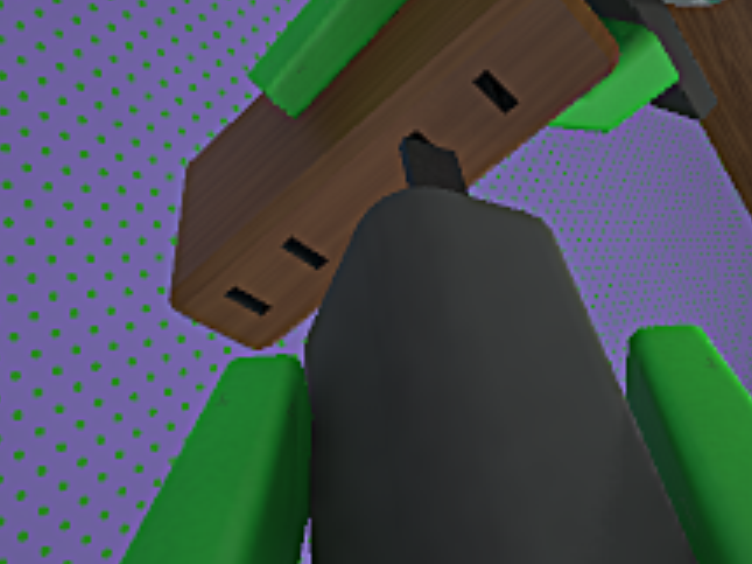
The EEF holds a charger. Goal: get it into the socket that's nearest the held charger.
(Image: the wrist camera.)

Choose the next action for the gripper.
Roll the charger 25 degrees clockwise, as seen from its tail end. Move the charger 9.3 mm right and 4.3 mm away from the camera. Then guide it straight in.
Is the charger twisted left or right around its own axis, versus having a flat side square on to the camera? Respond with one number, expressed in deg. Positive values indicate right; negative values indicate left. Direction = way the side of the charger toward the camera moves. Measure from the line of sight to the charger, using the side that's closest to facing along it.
32
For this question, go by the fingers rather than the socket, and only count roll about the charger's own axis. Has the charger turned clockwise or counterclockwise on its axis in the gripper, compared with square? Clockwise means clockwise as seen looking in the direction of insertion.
clockwise
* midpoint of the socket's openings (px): (461, 122)
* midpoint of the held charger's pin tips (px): (405, 191)
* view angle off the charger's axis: 36 degrees
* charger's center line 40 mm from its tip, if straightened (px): (477, 497)
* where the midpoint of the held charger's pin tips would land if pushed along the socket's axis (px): (387, 115)
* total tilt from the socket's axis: 2 degrees
